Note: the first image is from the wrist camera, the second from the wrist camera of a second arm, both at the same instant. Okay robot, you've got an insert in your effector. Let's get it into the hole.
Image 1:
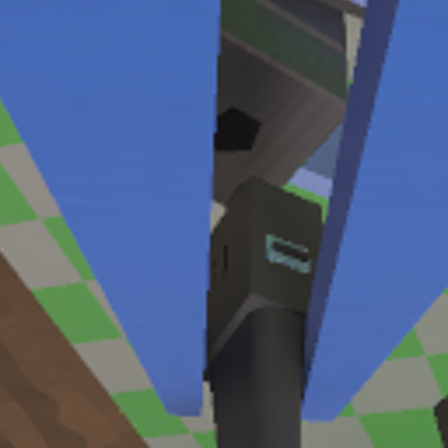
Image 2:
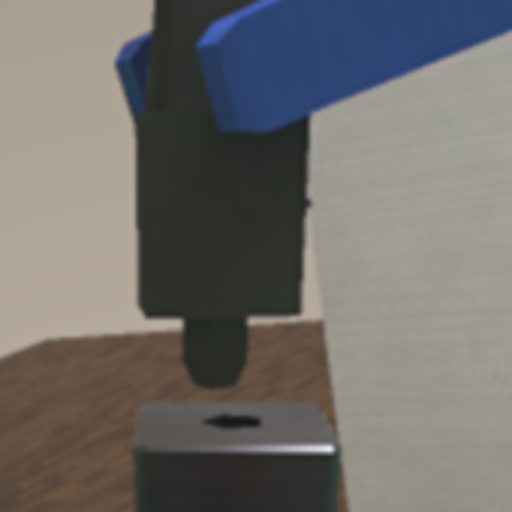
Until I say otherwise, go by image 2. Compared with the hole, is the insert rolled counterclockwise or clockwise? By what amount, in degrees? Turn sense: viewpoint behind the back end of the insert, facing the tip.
7° counterclockwise
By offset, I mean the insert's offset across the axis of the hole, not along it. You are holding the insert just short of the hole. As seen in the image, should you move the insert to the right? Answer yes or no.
Yes
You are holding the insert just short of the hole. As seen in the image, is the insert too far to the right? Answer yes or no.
No
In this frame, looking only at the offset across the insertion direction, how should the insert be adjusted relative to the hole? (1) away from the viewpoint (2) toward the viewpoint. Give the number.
1
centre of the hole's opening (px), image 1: [232, 131]
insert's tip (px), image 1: [254, 189]
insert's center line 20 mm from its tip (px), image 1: [256, 343]
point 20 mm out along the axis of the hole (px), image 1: [234, 284]
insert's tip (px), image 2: [215, 384]
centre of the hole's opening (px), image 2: [233, 421]
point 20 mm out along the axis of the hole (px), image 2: [238, 179]
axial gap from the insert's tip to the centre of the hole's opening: 4.1 mm
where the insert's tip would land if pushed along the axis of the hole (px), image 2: [215, 432]
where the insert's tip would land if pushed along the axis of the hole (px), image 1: [253, 160]
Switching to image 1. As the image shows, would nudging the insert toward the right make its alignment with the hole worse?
Yes
